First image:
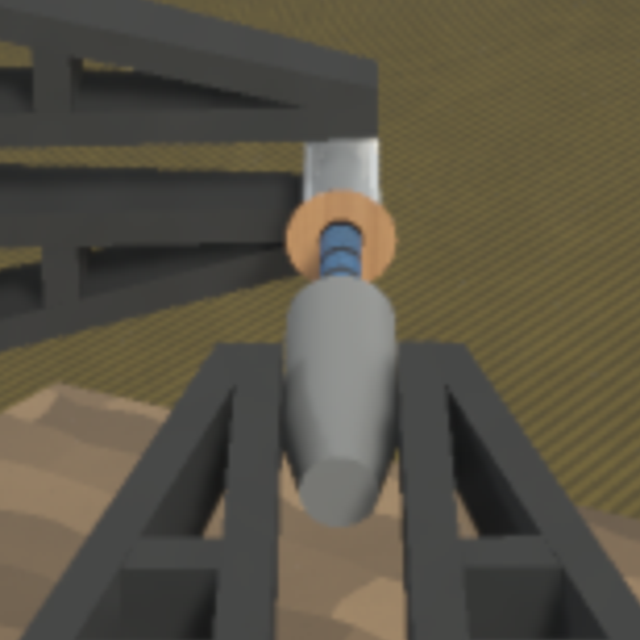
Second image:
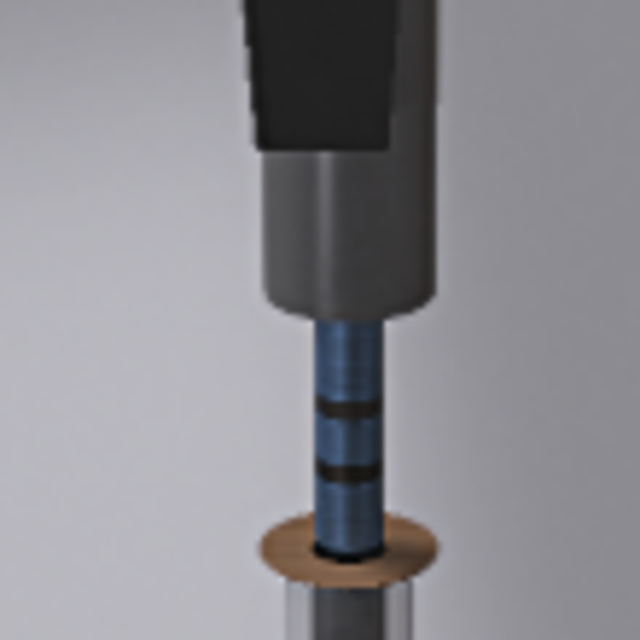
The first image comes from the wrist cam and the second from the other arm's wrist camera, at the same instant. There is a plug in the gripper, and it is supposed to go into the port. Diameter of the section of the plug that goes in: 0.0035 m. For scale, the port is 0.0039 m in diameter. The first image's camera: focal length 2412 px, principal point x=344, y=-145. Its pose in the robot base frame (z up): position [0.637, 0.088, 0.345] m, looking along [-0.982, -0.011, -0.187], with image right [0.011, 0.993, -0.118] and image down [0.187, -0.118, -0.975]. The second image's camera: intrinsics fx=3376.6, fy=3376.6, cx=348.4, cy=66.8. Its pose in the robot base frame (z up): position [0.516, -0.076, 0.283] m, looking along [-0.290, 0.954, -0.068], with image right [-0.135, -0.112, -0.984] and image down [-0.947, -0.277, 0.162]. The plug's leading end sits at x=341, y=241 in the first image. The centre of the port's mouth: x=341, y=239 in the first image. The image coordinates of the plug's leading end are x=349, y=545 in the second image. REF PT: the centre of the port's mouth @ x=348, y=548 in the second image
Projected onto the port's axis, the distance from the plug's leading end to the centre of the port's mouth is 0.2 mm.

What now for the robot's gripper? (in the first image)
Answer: It's lined up and straight, so slide it straight in.
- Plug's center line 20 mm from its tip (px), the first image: x=340, y=364
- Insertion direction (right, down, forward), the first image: [0.00, -0.32, 0.95]
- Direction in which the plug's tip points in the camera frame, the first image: [0.00, -0.32, 0.95]
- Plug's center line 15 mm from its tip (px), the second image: x=349, y=271
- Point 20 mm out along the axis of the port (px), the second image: x=348, y=179
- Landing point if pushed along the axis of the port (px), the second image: x=349, y=548
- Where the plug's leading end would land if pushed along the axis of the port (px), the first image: x=341, y=240
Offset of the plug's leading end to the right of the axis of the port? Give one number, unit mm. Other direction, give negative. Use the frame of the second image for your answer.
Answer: 0.0
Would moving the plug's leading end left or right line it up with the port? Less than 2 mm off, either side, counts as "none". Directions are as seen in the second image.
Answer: none
